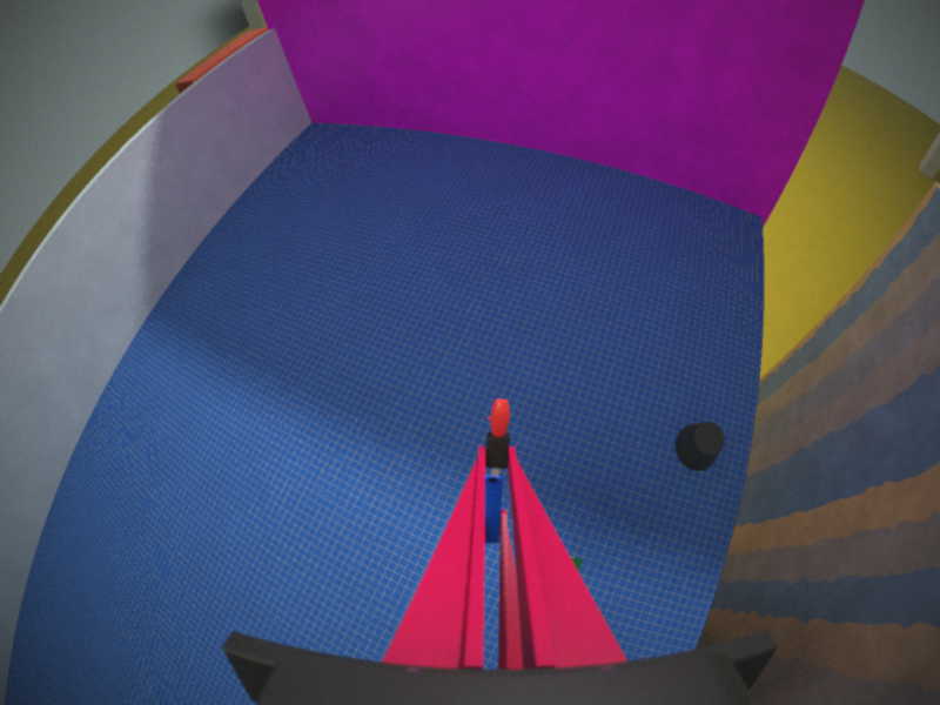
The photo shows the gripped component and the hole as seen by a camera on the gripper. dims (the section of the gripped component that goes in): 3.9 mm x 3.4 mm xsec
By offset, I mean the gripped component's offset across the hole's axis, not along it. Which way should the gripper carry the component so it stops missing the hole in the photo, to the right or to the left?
It should carry it to the left.

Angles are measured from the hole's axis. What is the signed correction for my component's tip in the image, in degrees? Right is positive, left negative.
3°

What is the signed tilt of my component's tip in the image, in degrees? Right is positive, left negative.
-3°

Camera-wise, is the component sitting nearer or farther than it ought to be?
nearer

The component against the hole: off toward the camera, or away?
toward the camera
